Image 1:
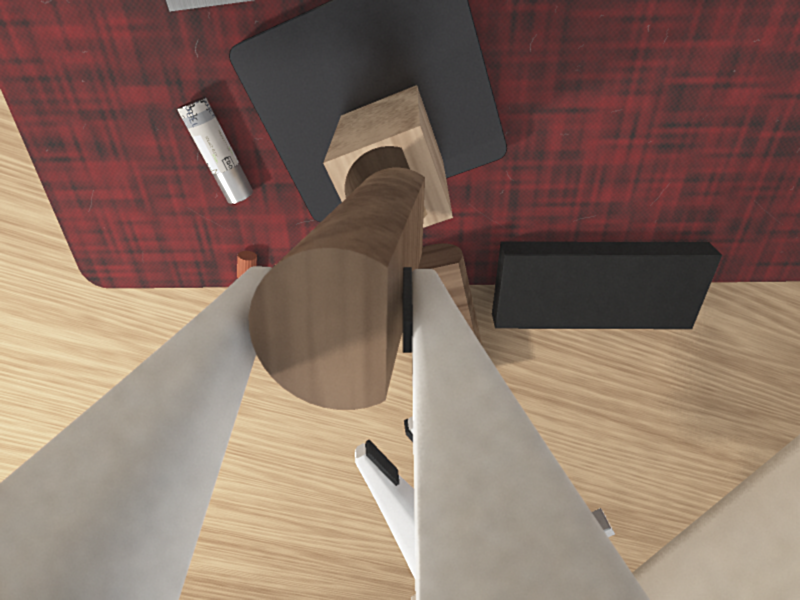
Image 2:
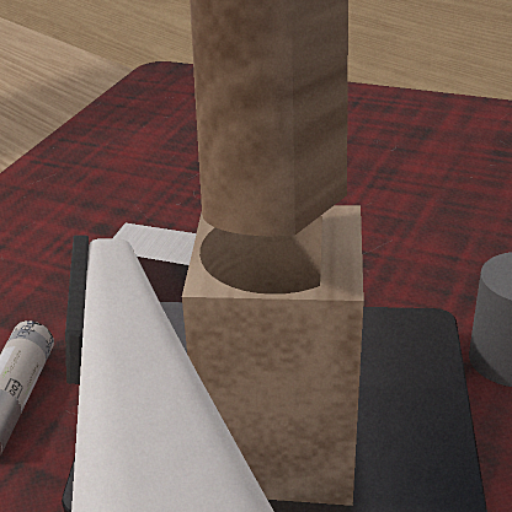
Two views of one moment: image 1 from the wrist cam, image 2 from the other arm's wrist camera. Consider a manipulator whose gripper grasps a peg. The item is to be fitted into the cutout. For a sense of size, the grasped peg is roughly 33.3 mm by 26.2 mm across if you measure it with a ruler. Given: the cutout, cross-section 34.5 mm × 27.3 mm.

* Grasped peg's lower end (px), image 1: (397, 214)
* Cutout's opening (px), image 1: (390, 191)
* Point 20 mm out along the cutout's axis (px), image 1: (388, 213)
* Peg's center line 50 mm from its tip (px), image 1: (376, 256)
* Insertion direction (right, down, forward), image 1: [0.01, -0.57, 0.82]
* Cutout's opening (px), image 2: (275, 248)
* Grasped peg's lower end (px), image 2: (280, 209)
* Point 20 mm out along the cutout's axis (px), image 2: (274, 171)
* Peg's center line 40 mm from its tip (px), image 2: (275, 16)
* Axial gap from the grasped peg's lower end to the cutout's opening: 13.0 mm
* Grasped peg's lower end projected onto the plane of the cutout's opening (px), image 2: (281, 259)
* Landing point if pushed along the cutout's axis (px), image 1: (397, 199)
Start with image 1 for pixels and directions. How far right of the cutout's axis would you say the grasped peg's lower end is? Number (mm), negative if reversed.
3.1
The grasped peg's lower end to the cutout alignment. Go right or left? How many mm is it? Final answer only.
Left, 3.1 mm
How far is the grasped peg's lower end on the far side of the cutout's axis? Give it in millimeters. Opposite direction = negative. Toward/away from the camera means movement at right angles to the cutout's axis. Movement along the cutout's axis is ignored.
3.4
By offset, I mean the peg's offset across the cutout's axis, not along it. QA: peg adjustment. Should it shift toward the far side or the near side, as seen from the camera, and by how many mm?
Near side, 3.4 mm
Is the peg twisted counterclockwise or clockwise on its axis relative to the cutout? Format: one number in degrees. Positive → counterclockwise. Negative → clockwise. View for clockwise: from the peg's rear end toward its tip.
-22
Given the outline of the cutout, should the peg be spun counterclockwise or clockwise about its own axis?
Counterclockwise
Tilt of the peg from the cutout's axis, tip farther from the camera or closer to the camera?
Farther
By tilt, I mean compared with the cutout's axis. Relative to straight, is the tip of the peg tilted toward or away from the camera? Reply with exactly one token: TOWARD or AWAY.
AWAY
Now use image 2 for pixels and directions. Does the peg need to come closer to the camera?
No.
